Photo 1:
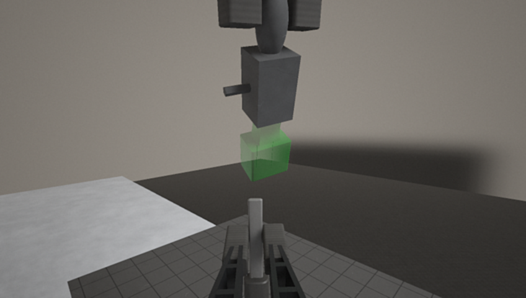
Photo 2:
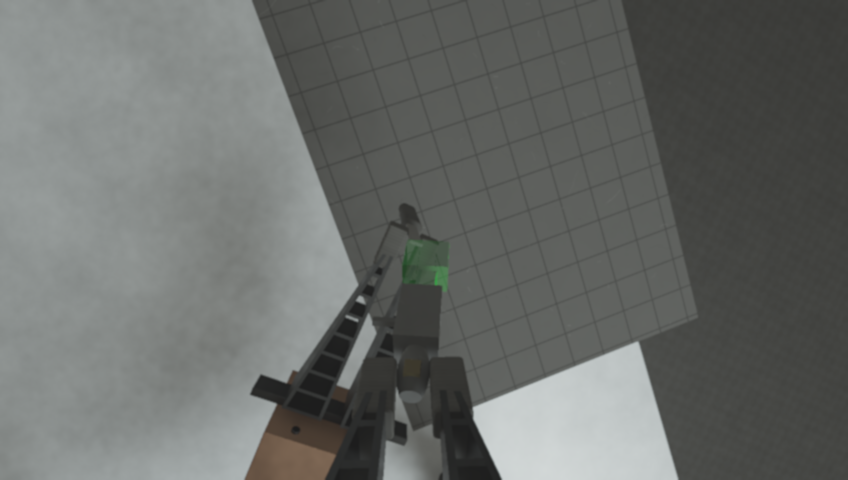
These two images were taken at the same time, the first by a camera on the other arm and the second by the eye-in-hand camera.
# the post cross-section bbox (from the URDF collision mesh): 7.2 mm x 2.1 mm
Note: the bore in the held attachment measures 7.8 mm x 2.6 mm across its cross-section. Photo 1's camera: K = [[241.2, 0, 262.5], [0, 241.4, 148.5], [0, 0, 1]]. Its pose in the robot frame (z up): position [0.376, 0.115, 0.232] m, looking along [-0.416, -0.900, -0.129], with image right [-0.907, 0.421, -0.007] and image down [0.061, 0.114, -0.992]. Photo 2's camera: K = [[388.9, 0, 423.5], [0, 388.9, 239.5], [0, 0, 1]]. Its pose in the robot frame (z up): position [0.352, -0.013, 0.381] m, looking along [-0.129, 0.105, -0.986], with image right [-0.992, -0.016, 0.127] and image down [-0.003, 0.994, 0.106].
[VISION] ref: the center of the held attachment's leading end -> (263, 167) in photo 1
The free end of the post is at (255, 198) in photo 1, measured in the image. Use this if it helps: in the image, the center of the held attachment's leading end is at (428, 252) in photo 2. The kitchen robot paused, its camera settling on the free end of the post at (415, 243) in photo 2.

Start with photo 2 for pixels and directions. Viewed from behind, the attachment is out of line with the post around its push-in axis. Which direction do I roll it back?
Clockwise
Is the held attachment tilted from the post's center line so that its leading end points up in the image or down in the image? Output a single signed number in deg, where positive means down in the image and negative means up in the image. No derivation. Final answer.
-24
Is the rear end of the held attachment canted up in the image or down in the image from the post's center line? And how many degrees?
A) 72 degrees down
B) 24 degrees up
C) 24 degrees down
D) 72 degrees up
C
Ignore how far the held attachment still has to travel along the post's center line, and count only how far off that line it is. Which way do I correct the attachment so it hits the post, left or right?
left
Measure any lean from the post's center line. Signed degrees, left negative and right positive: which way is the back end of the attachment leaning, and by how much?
-9°
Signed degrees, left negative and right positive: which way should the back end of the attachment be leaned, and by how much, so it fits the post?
+9°
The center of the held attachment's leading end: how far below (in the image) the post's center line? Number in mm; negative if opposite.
1
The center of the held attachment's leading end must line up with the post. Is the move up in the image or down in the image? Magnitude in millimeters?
Up, 1 mm
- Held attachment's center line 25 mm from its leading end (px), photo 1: (266, 123)
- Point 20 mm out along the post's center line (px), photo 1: (254, 160)
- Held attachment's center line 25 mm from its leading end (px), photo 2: (423, 290)
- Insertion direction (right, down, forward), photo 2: [-0.08, -0.21, 0.97]
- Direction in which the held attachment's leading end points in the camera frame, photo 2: [0.08, -0.59, 0.81]
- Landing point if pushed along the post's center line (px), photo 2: (425, 244)
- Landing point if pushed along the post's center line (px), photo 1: (264, 197)
